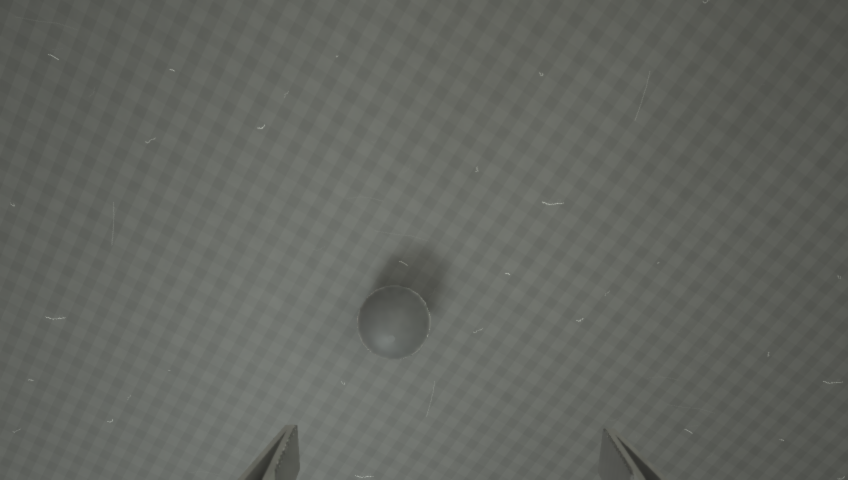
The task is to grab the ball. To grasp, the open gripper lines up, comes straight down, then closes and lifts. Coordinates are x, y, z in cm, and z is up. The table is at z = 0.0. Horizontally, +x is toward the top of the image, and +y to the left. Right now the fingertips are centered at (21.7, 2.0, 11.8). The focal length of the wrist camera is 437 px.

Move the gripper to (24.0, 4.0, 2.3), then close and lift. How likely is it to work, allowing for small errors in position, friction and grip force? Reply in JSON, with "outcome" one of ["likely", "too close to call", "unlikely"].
{"outcome": "too close to call"}
